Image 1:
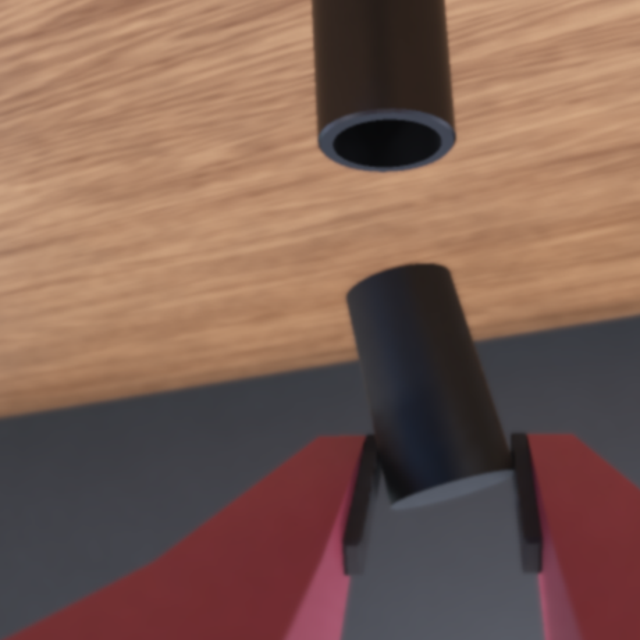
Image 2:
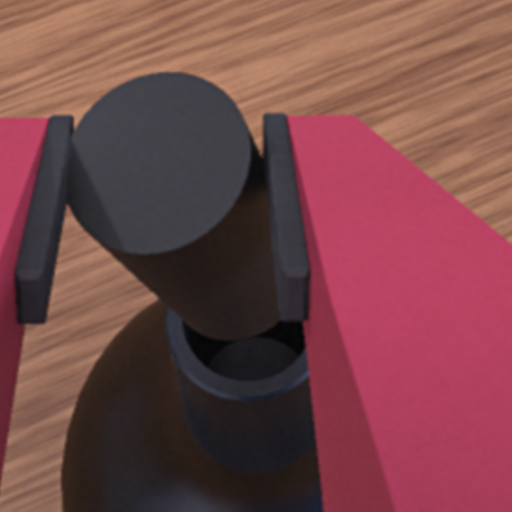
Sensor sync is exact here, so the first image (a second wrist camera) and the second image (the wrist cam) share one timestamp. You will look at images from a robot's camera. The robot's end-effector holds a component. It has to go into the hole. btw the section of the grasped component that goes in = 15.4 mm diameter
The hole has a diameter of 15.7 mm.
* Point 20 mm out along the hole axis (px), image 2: [240, 242]
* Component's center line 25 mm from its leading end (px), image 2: [165, 173]
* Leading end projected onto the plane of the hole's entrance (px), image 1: [389, 131]
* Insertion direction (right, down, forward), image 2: [0.05, 0.60, 0.80]
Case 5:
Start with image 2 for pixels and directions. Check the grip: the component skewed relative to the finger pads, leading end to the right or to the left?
Right
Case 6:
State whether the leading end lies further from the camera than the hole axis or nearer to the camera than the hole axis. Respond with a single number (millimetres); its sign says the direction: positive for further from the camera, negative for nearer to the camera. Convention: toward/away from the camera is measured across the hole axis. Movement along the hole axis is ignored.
-4.0
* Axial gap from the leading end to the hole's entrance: 22.6 mm
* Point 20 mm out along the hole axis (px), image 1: [396, 277]
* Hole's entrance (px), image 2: [248, 315]
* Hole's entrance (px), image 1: [387, 144]
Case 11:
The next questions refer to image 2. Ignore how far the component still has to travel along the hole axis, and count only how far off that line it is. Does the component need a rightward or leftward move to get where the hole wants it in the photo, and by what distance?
Rightward, 0.9 mm
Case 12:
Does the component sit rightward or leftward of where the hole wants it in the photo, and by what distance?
Leftward, 0.9 mm
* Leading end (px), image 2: [234, 268]
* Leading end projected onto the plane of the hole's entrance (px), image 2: [244, 349]
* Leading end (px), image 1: [398, 286]
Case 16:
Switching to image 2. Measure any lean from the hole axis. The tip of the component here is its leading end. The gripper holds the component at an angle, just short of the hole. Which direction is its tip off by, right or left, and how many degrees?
Right, 11 degrees
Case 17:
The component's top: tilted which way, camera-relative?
Toward the camera.
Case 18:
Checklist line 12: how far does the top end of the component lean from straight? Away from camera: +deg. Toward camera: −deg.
-3°
